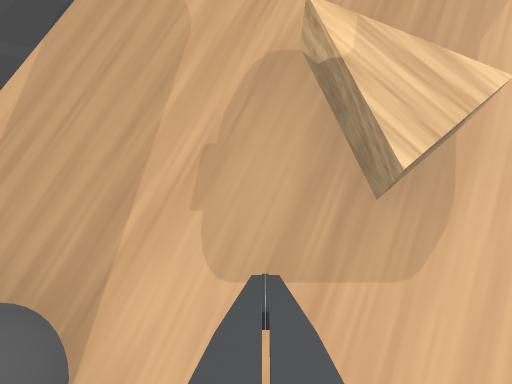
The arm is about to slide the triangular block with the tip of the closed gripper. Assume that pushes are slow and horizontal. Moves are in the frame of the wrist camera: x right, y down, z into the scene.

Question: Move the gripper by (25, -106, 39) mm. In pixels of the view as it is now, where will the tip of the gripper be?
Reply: (315, 38)

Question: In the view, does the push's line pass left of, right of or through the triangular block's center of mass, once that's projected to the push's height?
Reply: Left of it

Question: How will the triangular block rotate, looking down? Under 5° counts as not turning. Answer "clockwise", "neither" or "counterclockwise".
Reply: clockwise
